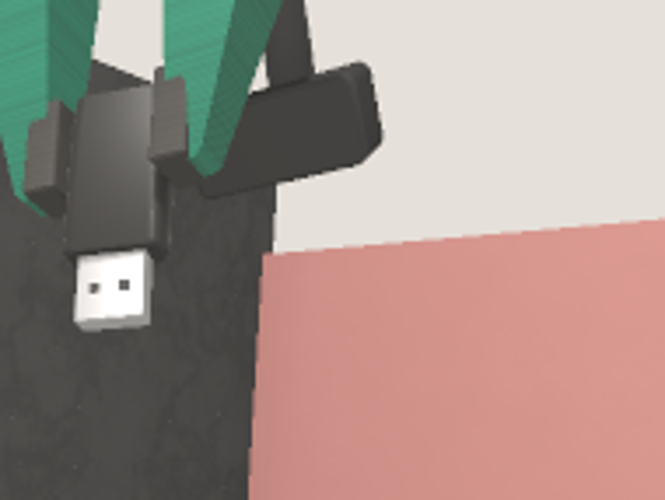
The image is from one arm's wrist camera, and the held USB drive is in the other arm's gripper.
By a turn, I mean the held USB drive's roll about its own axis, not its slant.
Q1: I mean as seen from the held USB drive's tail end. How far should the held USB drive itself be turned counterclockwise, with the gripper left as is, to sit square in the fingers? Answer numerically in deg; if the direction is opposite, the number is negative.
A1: -11
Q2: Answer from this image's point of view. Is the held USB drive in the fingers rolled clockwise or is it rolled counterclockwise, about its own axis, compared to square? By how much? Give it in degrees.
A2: 11° clockwise
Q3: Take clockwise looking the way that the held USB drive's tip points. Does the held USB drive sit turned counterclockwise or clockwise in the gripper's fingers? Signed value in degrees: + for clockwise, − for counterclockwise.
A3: -11
